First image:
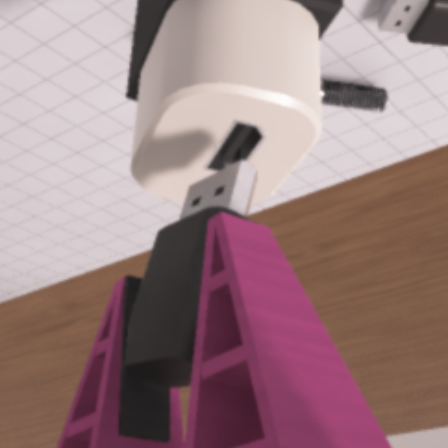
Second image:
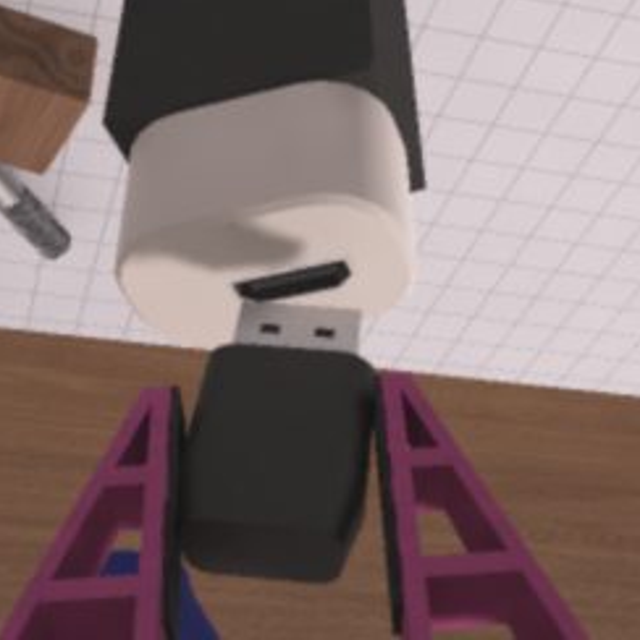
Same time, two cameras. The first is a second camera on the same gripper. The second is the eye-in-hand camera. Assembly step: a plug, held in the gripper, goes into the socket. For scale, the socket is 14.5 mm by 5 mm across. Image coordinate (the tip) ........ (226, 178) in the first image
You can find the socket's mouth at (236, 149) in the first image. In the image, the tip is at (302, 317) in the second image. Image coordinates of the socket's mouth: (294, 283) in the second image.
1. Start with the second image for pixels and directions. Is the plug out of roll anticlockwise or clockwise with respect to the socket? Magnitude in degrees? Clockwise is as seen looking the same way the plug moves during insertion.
clockwise, 17°
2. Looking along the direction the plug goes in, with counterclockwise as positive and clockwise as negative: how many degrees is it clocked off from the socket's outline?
-17°
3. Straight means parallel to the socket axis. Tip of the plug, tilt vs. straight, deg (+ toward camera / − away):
-9°
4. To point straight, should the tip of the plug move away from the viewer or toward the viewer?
toward
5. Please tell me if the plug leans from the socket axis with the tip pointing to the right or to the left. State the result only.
right
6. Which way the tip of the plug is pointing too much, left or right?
It points too much to the right.
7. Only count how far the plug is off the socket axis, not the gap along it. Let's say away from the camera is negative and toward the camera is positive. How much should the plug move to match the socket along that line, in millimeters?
-2 mm
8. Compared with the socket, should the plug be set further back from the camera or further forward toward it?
Further back
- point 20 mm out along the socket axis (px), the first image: (232, 267)
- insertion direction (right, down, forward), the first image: [0.06, -0.85, 0.53]
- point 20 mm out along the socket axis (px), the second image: (294, 433)
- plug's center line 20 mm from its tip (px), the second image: (277, 461)
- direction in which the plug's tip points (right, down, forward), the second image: [0.11, -0.51, 0.85]
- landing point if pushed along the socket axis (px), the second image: (302, 271)
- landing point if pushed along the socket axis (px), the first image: (228, 141)
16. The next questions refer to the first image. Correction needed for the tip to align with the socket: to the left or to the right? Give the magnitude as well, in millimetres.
right, 1 mm
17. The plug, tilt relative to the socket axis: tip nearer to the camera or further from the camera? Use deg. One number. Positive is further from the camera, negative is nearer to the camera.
-1
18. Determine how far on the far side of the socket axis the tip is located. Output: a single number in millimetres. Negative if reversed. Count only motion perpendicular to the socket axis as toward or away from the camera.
-2
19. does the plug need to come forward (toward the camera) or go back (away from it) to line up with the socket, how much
back, 2 mm
